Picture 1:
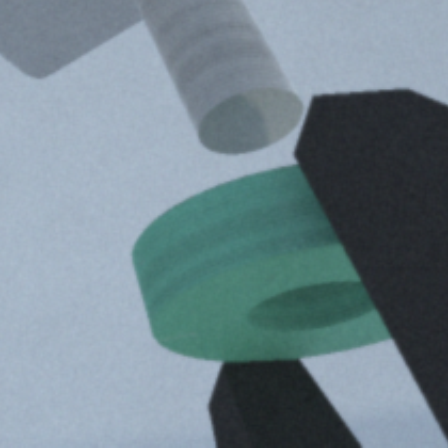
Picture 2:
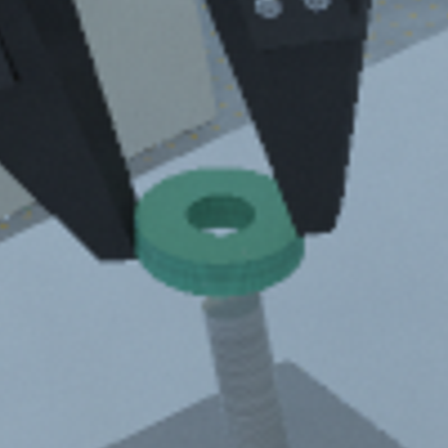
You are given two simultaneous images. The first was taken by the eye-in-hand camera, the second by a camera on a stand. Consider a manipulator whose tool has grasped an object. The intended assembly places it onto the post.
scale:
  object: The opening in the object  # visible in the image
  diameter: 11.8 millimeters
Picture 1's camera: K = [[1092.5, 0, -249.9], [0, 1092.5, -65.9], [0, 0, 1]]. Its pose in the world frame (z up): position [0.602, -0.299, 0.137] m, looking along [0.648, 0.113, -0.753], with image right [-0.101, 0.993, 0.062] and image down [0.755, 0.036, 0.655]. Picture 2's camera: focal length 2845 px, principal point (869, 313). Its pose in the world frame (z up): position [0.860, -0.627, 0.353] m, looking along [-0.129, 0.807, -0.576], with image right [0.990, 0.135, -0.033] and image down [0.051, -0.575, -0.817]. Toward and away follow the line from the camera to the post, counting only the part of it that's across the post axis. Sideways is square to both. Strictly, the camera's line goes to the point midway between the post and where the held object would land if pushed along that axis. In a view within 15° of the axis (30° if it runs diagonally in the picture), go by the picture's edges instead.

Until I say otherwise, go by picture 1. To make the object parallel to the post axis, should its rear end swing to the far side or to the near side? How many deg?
near side, 7°
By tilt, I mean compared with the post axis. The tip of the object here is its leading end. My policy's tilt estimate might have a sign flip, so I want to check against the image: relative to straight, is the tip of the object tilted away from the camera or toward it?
The tip is tilted toward the camera.
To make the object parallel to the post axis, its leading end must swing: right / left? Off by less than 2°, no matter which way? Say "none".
left
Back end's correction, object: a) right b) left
a
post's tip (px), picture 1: (250, 122)
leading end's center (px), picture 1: (286, 230)
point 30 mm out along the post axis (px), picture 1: (399, 409)
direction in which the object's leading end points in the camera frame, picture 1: [-0.04, -0.77, 0.64]
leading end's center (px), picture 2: (221, 248)
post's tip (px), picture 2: (231, 302)
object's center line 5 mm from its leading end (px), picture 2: (221, 225)
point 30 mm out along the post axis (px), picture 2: (203, 158)
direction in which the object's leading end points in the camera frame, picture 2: [-0.12, 0.80, 0.59]
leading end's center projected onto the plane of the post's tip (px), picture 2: (232, 307)
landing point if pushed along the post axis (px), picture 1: (234, 126)
